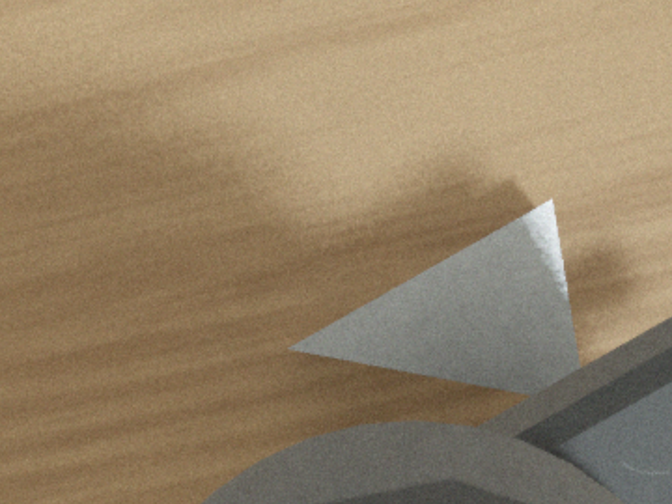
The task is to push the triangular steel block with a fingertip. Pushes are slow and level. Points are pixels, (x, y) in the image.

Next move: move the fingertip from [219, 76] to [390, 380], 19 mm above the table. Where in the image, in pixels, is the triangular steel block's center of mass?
[471, 316]

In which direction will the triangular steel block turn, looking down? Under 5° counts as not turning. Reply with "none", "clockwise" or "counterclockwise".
counterclockwise
